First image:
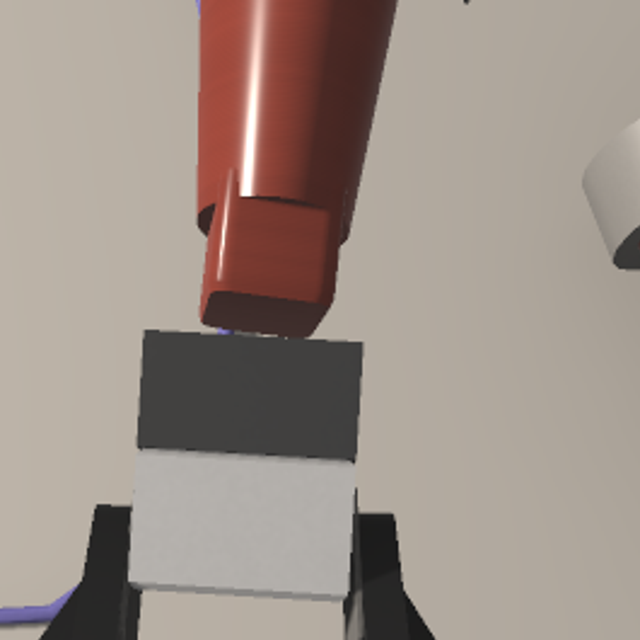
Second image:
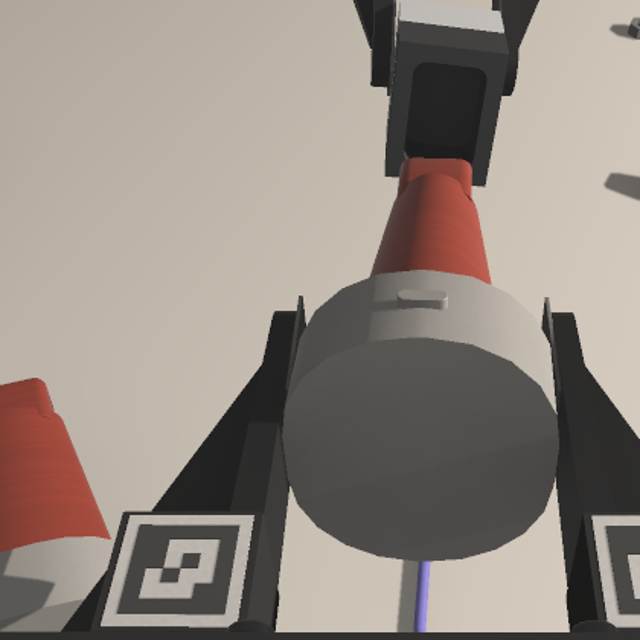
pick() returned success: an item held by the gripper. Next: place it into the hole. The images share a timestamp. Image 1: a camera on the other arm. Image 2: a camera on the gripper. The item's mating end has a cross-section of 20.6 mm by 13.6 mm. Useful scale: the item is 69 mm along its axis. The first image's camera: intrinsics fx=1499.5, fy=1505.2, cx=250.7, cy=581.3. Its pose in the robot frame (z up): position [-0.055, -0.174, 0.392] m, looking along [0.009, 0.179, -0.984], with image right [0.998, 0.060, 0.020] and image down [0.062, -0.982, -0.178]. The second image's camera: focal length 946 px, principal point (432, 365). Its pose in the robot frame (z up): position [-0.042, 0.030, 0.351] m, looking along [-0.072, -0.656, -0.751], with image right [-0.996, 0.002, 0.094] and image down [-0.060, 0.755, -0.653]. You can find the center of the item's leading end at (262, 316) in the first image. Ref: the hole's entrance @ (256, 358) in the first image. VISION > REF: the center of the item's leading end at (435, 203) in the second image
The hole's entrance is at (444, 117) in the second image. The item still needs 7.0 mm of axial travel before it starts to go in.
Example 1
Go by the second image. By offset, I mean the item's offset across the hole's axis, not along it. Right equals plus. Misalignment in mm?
-2.5 mm
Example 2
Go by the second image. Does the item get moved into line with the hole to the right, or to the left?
right
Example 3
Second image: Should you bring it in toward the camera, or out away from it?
In toward the camera
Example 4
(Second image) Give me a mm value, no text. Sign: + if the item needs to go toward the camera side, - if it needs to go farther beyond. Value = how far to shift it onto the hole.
14.5
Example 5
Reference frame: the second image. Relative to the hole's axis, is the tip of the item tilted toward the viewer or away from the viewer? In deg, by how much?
2 degrees toward
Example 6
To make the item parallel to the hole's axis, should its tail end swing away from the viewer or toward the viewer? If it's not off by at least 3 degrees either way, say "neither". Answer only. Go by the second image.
neither
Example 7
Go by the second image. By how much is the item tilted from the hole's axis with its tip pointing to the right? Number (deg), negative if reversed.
3
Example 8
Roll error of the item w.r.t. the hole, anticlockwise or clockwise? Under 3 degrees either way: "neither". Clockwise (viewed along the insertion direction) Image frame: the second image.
Anticlockwise
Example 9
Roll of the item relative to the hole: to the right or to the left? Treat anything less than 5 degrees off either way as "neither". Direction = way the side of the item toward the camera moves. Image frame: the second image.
Left
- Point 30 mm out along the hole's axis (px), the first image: (275, 63)
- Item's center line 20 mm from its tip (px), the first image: (282, 139)
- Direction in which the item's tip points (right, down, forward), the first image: [-0.11, 0.99, -0.04]
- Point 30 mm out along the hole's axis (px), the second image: (449, 194)
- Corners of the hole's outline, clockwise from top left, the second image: (414, 60), (489, 69), (471, 170), (402, 163)
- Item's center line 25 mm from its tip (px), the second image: (431, 278)
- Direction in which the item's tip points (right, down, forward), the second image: [0.03, -0.65, 0.76]
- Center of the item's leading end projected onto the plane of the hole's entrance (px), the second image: (435, 186)
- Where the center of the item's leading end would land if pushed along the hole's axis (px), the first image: (258, 379)
